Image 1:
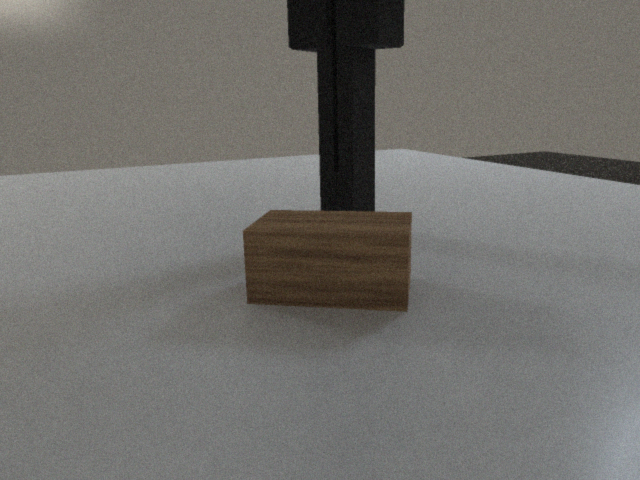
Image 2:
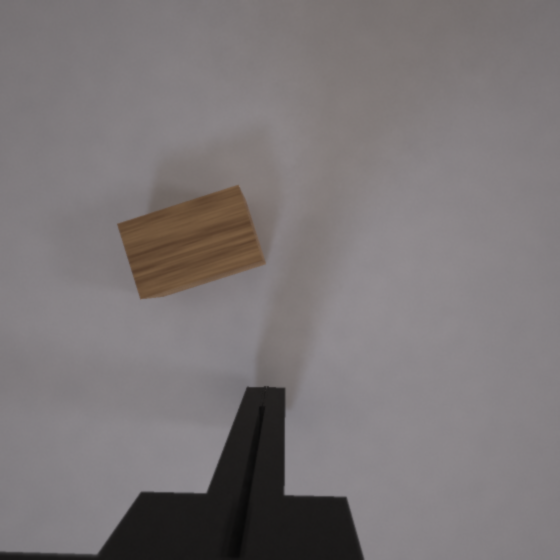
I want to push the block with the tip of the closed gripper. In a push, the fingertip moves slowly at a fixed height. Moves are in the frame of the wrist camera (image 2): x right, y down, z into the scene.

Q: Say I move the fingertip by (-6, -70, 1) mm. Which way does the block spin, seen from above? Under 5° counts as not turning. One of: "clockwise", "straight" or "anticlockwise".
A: anticlockwise

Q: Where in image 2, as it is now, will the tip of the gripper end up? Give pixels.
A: (250, 231)

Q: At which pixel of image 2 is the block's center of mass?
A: (197, 245)

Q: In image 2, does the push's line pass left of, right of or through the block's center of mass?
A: Right of it
